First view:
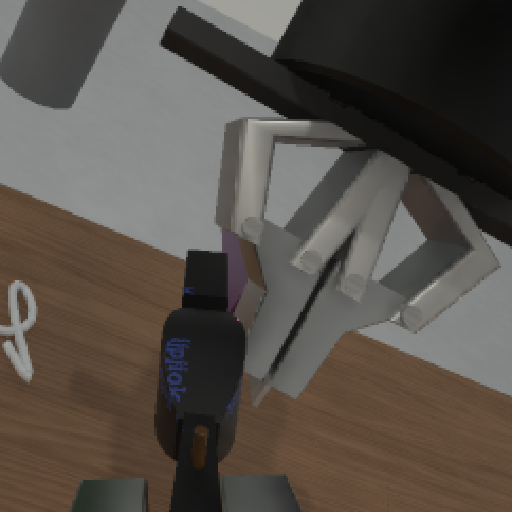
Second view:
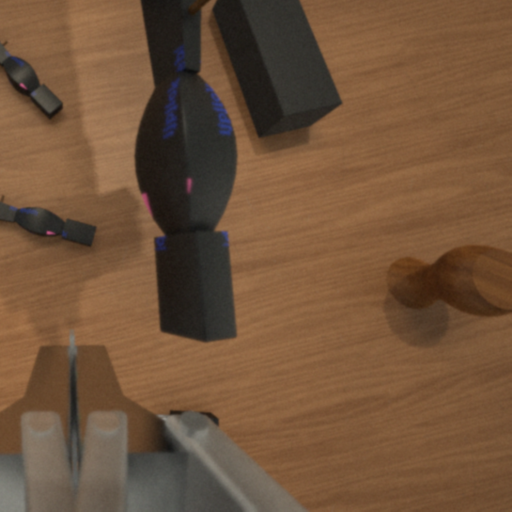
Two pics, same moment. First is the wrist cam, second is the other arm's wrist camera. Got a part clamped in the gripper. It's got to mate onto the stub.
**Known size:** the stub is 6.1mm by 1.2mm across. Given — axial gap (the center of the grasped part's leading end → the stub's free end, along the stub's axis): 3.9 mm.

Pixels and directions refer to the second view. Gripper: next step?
Tilt the part's tail end 4 deg toward the camera, pivoting on its leading end. Roll it 25 deg clockwise, as seen from its tail end. Move the part 28.3 mm left and 14.8 mm away from the camera. Then guide it straight on.
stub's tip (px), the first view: [261, 395]
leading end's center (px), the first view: [205, 279]
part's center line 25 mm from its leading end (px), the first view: [201, 339]
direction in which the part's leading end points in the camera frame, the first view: [0.10, -0.38, 0.92]
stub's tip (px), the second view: [71, 332]
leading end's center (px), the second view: [196, 334]
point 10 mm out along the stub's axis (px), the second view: [71, 293]
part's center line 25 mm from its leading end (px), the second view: [187, 214]
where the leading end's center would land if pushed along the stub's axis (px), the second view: [197, 353]
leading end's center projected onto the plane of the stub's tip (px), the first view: [205, 272]

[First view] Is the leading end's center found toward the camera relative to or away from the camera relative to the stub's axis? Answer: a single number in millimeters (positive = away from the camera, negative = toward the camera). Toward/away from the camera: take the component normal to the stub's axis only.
-30.2

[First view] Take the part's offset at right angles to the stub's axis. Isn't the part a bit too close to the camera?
Yes
